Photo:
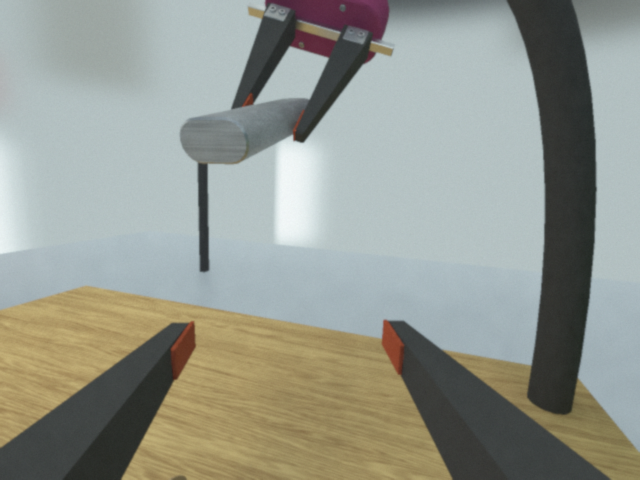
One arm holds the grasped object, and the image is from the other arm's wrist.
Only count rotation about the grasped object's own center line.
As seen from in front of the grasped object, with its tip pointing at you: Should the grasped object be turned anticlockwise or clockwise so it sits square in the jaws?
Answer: Clockwise
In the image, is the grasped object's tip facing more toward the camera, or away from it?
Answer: Toward
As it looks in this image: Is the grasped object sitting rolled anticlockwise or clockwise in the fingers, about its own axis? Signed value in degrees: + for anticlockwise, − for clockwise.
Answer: +16
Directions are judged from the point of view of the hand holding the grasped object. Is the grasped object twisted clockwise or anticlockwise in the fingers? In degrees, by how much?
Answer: Clockwise, 16 degrees
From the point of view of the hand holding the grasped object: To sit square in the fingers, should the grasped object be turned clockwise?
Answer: No
